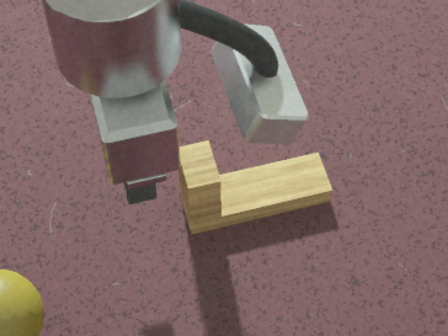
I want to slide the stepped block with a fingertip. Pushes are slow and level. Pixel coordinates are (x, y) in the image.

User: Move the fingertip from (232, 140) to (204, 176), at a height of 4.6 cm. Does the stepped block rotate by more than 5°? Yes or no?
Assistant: Yes

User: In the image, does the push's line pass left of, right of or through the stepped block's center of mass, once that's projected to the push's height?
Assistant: Left of it

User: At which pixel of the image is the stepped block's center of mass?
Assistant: (234, 188)

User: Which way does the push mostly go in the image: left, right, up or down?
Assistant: down
